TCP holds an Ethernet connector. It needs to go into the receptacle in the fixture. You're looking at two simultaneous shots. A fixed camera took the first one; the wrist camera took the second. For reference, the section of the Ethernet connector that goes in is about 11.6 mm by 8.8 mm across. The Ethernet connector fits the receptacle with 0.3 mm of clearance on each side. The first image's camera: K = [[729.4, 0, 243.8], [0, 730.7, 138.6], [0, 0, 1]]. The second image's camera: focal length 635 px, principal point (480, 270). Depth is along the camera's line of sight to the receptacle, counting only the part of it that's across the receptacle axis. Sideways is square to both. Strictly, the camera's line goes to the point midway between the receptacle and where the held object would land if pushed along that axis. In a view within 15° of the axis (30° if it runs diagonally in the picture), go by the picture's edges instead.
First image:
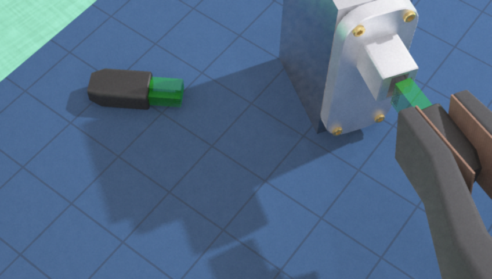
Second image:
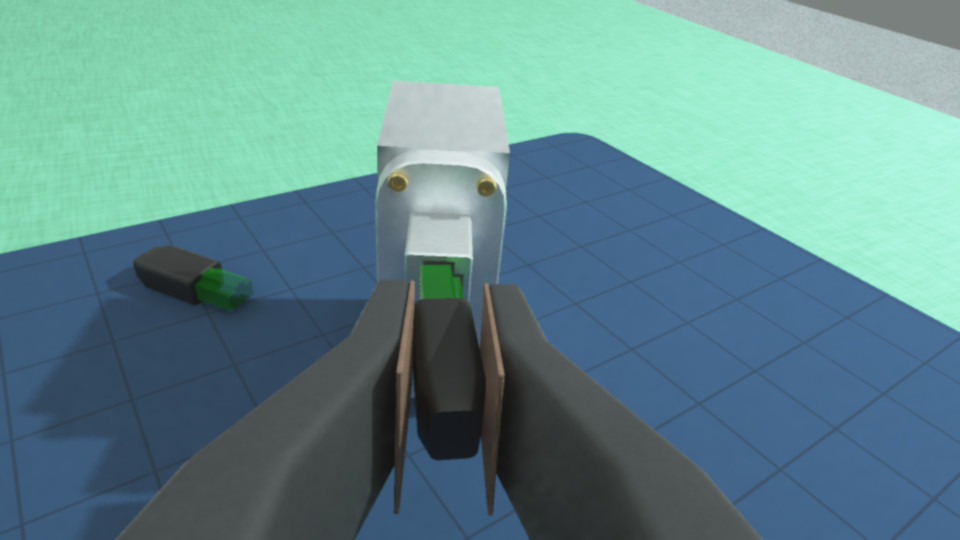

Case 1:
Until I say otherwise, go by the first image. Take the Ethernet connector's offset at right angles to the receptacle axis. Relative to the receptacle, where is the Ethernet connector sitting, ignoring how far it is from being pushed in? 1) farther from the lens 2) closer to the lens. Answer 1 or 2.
2
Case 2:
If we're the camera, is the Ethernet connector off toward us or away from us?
toward us
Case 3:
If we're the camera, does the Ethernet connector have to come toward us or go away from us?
away from us
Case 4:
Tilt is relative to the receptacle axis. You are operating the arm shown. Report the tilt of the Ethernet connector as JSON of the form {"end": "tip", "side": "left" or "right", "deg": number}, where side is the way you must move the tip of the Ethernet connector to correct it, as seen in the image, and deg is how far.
{"end": "tip", "side": "right", "deg": 6}
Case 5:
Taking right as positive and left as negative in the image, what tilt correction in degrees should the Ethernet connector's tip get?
6°
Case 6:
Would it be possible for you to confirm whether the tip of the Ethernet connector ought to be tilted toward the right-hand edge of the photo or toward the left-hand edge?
It ought to be tilted toward the right-hand edge.
